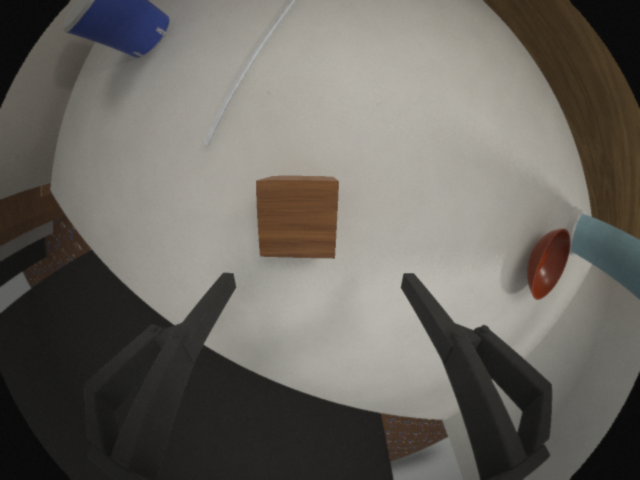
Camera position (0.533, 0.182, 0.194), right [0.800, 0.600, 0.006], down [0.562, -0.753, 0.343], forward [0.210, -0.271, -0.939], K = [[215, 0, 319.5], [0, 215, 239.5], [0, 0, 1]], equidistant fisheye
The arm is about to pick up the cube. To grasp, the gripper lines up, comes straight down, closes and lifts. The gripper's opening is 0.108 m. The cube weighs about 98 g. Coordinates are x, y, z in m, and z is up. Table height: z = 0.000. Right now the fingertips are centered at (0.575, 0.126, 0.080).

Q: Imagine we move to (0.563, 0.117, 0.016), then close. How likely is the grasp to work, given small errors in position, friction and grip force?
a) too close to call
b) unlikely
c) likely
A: b

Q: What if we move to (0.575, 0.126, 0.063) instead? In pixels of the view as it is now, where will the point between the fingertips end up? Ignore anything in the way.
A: (318, 269)

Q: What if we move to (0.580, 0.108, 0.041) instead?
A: (310, 275)

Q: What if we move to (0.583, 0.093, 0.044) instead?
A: (302, 291)
